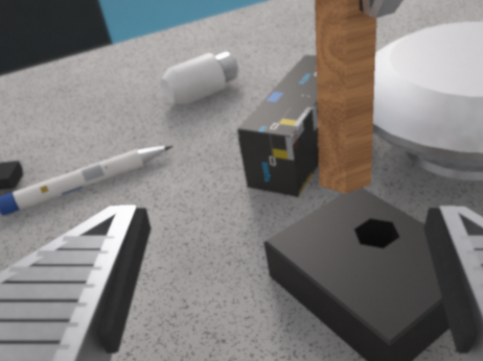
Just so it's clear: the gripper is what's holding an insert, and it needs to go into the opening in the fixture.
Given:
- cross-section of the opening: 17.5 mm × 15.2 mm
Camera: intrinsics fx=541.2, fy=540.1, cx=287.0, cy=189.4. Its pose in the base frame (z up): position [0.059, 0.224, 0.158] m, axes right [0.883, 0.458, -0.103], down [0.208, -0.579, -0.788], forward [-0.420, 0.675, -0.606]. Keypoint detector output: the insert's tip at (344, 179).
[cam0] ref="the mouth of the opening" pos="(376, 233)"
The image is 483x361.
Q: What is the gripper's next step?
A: Tilt the insert's rear end 2 degrees left and 4 degrees towards the camera, pivoting on its lower end. Turn it 10 degrees counterclockwise, as seen from its rear end. Move the insert 10 mm right and 21 mm away from the camera. Then slide it straight in.

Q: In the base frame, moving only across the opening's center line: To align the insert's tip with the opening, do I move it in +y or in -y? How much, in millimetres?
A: 23 mm +y

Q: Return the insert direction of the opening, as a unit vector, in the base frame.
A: [0.00, 0.00, -1.00]

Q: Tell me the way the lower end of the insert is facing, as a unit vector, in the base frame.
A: [-0.01, -0.08, -1.00]
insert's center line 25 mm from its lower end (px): (344, 103)
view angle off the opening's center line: 48 degrees
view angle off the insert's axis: 57 degrees
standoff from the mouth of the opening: 41 mm
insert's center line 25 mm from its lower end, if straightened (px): (340, 106)
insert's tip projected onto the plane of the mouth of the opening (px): (349, 274)
